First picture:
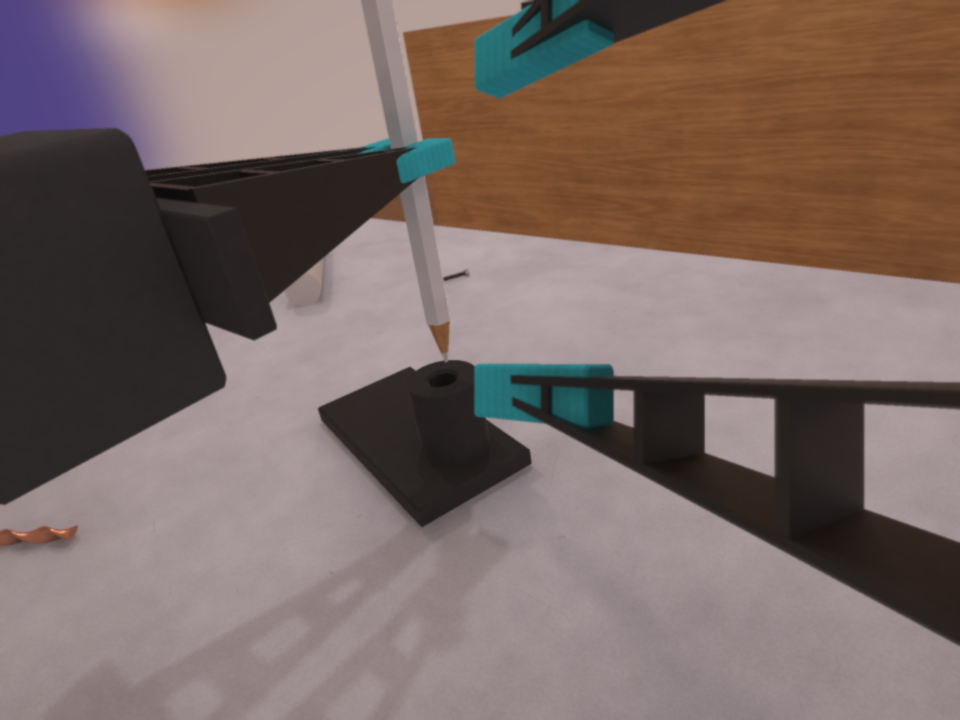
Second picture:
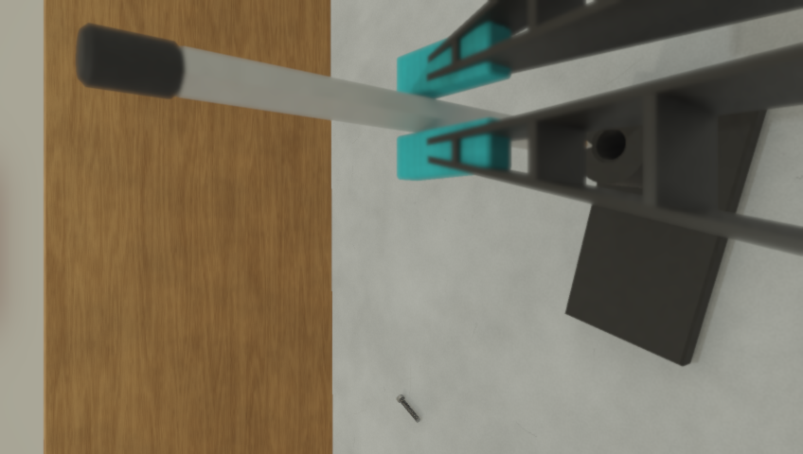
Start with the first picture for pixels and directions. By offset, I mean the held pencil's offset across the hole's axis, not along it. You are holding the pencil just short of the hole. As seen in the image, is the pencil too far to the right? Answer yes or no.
Yes
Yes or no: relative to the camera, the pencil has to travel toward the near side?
Yes
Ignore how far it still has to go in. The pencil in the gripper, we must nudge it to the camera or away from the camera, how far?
To the camera, 2.9 mm.
